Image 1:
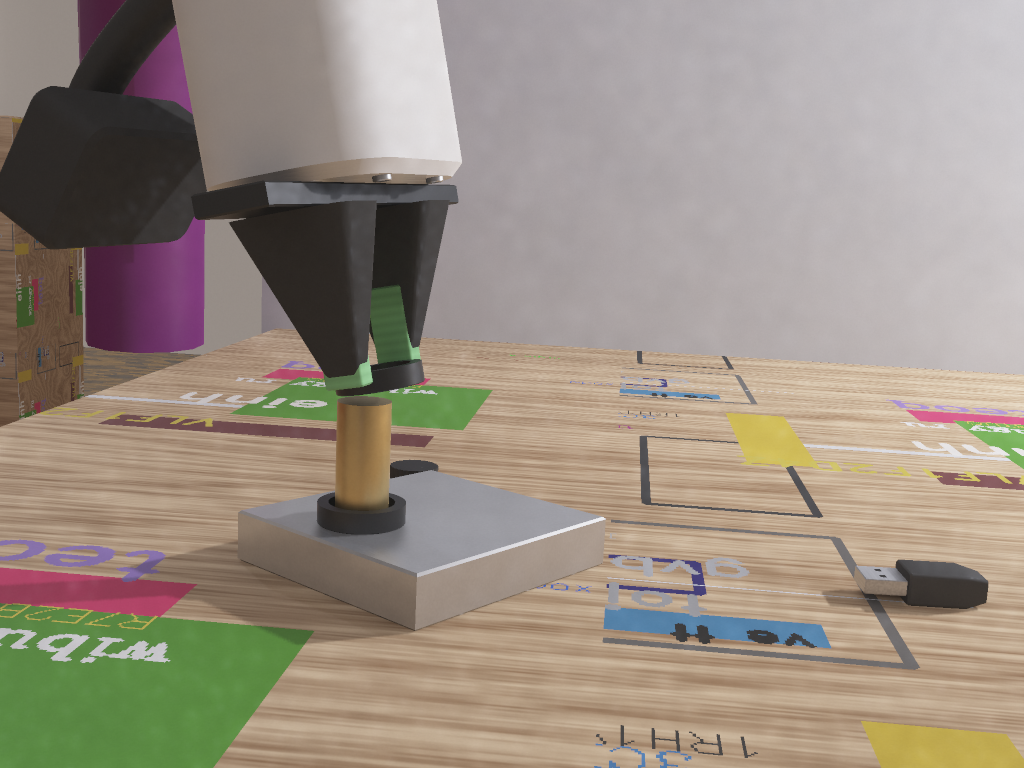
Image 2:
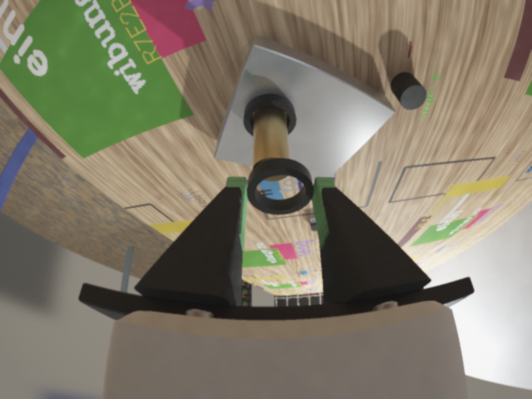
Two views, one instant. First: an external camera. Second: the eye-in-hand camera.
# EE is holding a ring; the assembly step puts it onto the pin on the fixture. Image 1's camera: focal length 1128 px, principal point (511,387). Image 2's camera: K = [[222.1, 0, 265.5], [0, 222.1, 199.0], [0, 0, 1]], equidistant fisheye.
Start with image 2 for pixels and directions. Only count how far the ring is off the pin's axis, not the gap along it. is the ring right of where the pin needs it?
yes
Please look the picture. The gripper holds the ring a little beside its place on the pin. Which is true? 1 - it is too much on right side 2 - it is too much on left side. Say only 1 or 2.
1
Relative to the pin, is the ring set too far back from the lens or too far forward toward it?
Too far back from the lens, 4 mm.
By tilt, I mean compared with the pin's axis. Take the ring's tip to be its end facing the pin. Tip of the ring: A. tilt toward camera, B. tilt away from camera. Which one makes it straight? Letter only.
A
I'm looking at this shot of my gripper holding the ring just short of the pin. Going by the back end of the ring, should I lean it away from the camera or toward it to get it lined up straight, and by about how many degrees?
Away from the camera, 12°
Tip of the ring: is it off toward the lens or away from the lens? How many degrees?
Away from the lens, 12°
